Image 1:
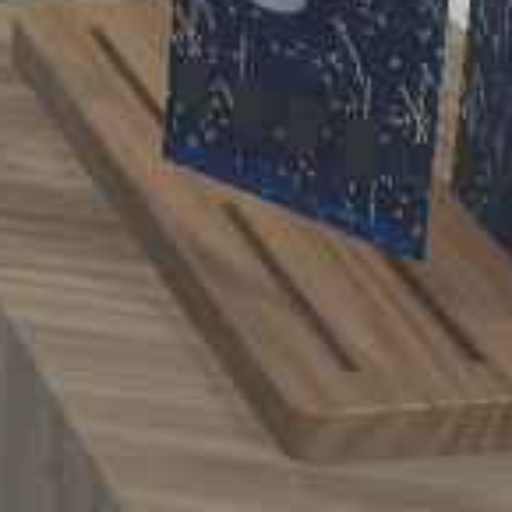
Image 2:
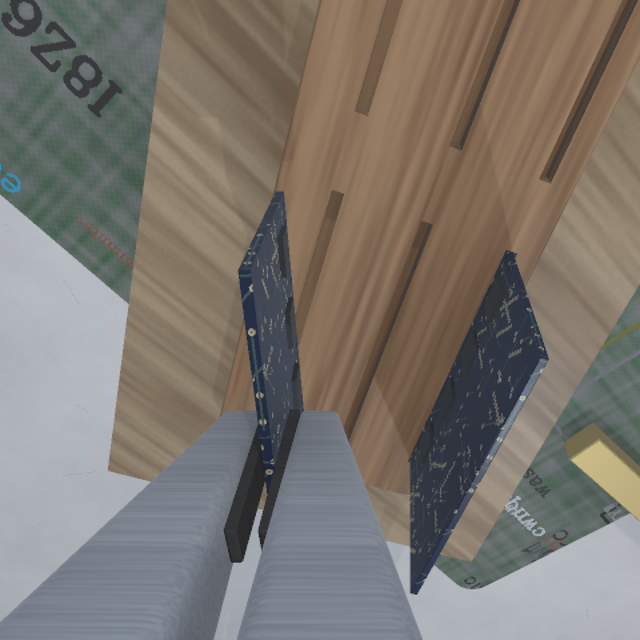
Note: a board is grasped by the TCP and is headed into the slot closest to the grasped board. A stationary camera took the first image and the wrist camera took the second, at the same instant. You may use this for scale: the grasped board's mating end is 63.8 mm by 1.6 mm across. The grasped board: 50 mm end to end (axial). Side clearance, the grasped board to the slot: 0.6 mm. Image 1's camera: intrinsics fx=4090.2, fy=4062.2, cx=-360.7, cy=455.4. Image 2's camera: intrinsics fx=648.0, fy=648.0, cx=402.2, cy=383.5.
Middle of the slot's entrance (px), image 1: (286, 283)
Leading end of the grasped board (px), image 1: (287, 207)
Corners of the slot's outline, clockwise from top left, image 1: (216, 202), (232, 201), (361, 371), (344, 373)
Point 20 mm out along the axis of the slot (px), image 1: (295, 168)
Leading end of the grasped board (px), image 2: (293, 339)
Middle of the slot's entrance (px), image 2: (300, 320)
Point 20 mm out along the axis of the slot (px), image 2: (286, 365)
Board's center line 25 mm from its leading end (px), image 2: (284, 394)
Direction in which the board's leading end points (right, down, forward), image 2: [-0.08, -0.47, 0.88]
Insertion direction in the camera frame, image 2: [0.01, -0.56, 0.83]
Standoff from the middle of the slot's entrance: 12 mm
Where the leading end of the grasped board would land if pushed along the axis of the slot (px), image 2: (301, 313)
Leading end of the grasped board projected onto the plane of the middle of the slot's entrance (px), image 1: (281, 278)
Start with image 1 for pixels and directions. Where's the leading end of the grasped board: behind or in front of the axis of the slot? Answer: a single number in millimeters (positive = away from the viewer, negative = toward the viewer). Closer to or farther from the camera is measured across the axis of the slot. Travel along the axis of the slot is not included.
2
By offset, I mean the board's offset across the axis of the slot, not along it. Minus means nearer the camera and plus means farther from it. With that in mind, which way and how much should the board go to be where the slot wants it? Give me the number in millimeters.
-2 mm
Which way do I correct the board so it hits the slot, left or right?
right
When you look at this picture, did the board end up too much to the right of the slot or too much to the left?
left
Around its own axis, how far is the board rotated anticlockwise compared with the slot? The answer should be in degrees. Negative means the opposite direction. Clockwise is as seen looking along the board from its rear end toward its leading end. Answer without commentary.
20
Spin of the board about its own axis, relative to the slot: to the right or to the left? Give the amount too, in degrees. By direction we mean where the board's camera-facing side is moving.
20° right
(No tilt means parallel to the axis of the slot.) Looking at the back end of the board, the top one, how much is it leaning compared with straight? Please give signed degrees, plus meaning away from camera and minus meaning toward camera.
+8°
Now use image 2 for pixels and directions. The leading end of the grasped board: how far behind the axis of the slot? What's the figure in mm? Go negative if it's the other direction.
-2
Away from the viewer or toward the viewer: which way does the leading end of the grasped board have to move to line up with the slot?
Away
